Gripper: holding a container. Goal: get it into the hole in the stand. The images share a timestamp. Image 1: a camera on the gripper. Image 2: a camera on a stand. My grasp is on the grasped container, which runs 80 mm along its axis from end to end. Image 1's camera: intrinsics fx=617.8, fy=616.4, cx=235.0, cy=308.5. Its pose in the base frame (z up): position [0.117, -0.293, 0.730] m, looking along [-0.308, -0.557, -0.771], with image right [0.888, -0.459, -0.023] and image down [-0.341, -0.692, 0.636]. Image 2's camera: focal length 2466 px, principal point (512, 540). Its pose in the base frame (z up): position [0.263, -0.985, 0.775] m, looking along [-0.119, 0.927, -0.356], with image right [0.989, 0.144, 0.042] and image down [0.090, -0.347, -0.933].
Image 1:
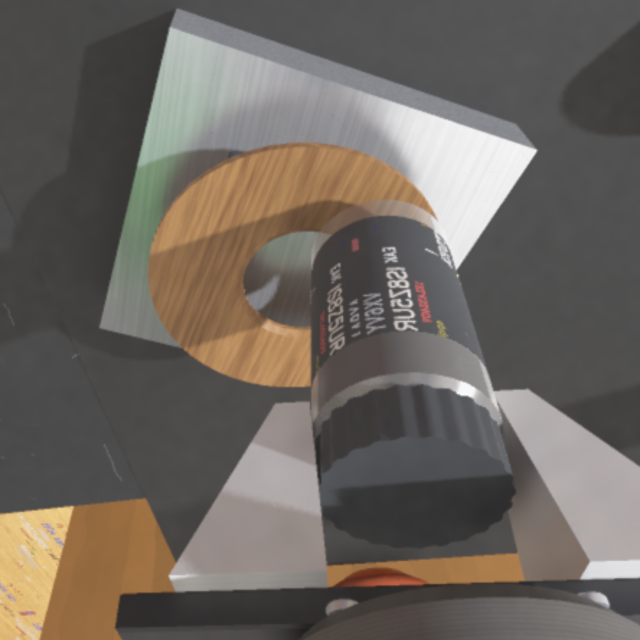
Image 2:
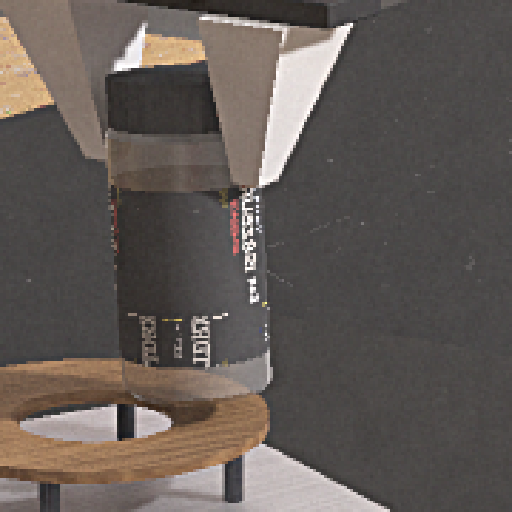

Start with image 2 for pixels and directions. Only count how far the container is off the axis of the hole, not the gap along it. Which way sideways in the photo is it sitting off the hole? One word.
right
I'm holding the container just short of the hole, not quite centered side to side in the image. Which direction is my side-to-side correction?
Leftward.
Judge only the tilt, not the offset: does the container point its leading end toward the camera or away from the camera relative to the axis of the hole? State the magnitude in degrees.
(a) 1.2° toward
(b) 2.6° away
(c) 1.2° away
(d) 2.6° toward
d
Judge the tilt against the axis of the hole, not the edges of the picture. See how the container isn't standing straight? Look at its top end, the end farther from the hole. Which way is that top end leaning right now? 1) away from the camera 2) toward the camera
1
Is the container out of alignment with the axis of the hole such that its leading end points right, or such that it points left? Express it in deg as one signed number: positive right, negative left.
3.1
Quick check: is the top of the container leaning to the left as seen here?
Yes.
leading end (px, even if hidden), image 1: (377, 254)
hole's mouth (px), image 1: (304, 286)
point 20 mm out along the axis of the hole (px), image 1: (309, 329)
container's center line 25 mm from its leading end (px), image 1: (386, 310)
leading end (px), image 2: (197, 388)
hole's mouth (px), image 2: (95, 414)
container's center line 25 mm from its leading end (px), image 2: (191, 292)
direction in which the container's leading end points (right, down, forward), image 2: [0.02, 0.95, 0.32]
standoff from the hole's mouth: 7.2 mm
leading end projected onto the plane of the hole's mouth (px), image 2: (197, 415)
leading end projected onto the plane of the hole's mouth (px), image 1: (374, 240)
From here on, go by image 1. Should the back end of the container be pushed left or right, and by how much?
Right, 4.0°
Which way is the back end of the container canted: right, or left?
It's canted left.
